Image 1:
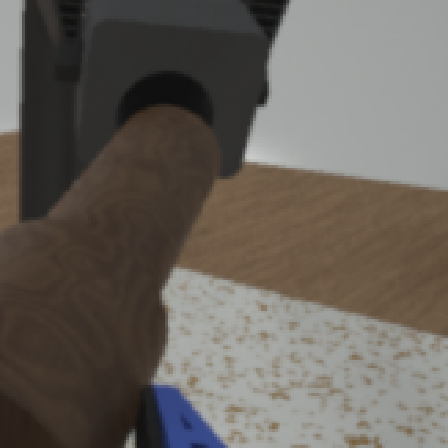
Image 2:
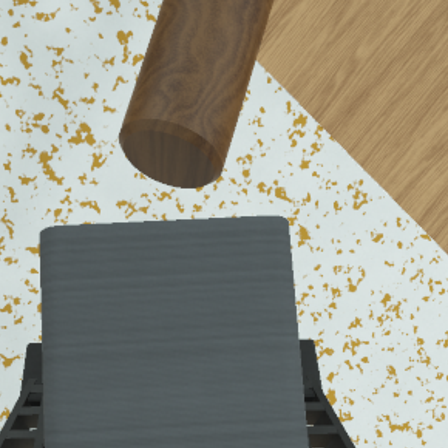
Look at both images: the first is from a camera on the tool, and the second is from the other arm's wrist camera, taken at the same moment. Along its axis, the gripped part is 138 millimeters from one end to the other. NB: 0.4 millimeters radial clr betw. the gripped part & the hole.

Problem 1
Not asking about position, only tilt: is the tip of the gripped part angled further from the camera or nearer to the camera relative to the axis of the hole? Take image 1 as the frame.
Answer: further

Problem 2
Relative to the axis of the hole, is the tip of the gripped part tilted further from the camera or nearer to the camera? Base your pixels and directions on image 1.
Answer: further

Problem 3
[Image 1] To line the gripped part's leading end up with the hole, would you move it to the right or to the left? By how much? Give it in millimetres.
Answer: right, 1.4 mm

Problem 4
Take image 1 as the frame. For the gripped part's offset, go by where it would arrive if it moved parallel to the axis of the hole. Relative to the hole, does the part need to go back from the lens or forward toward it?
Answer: Back from the lens, 1.8 mm.

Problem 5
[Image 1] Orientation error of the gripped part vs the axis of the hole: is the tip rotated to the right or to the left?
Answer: right

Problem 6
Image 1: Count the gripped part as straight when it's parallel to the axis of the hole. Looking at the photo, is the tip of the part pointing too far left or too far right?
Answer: It's pointing too far right.
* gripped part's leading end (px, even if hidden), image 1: (168,154)
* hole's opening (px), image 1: (164,118)
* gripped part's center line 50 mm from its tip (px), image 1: (120,228)
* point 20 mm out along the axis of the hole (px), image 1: (170,143)
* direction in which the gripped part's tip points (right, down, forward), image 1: [0.37, -0.44, 0.82]
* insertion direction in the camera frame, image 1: [0.04, -0.51, 0.86]
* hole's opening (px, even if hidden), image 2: (167,267)
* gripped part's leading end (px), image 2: (168,162)
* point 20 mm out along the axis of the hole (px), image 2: (163,200)
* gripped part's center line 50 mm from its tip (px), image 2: (215,11)
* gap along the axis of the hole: 31.1 mm
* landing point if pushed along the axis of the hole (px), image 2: (174,265)
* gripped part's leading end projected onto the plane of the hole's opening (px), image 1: (159,114)
